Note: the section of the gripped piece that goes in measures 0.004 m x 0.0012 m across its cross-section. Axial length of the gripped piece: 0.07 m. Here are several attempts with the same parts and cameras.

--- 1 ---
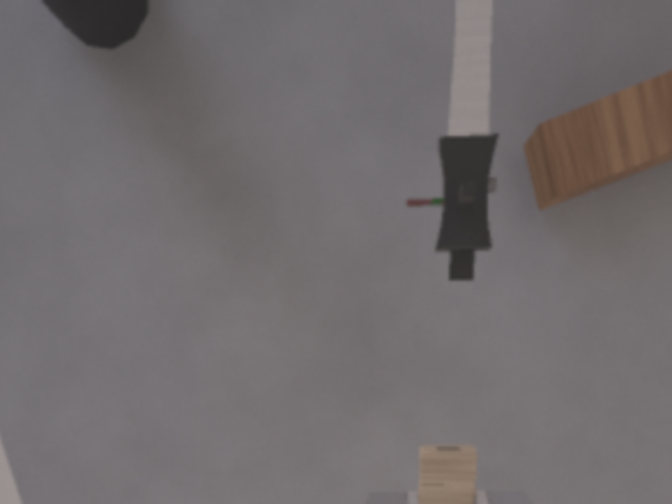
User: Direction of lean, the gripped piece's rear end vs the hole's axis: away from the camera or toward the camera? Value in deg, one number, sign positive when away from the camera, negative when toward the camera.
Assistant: 0
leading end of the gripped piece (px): (461, 280)

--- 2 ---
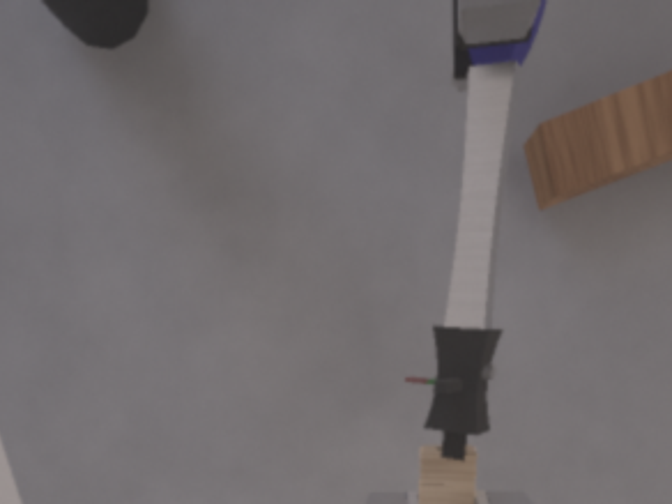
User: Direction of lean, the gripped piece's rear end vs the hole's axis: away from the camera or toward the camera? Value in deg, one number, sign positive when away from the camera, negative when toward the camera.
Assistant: 0
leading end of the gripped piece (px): (453, 458)

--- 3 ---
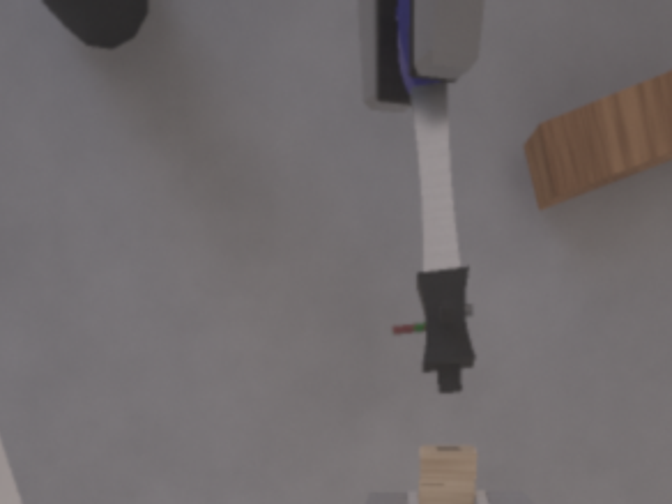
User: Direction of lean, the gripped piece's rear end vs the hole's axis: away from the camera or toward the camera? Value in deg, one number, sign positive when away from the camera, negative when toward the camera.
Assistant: 20
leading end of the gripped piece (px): (450, 392)

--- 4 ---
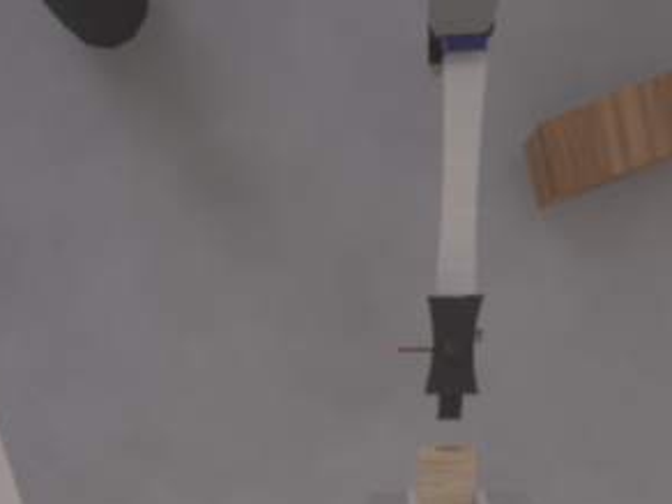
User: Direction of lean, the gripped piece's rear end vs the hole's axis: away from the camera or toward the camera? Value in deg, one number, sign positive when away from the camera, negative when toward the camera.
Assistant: 0
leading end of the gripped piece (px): (449, 419)

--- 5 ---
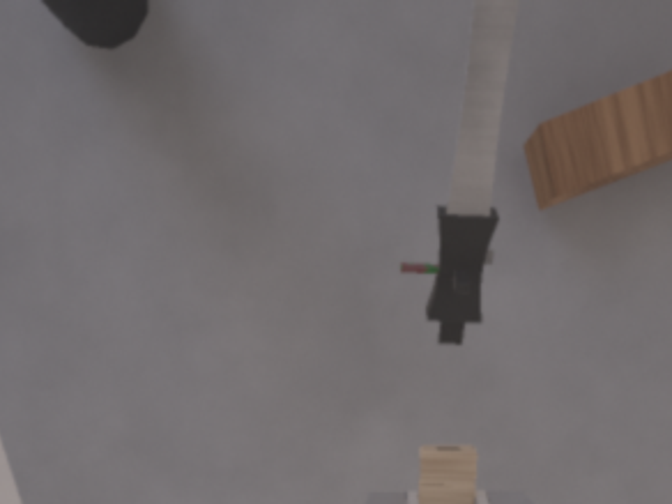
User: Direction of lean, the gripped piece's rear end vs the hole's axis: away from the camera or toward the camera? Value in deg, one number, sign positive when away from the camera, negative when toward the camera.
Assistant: -21
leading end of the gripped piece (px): (449, 342)

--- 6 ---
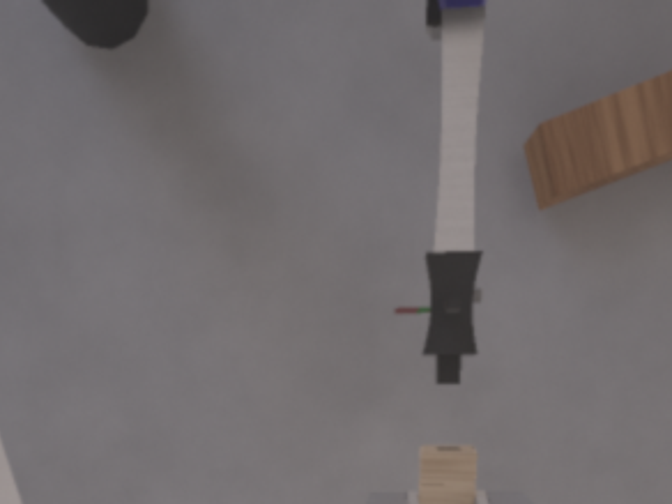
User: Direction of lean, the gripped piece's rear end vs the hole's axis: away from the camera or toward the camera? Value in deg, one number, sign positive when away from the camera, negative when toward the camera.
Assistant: 4
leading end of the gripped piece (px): (447, 383)

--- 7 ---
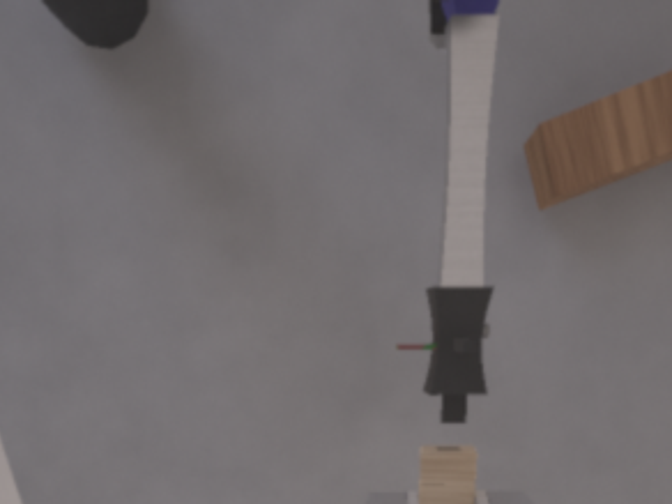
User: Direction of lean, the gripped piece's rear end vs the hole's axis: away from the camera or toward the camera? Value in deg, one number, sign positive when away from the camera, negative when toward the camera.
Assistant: 0
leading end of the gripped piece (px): (452, 423)

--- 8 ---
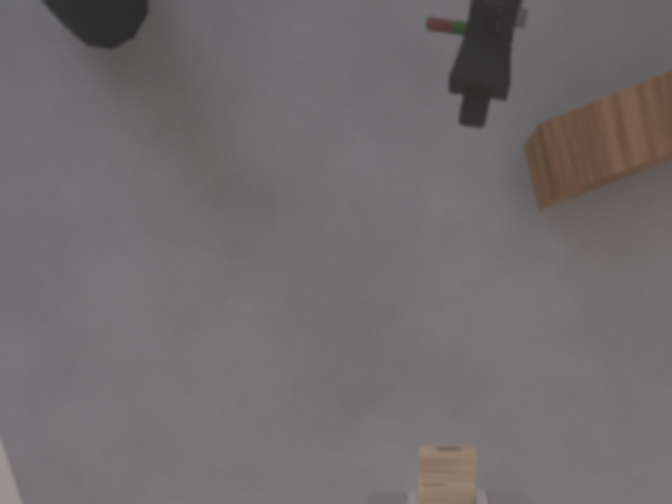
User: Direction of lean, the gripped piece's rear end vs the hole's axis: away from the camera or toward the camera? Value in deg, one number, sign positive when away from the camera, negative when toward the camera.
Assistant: 3
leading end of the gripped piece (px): (471, 125)
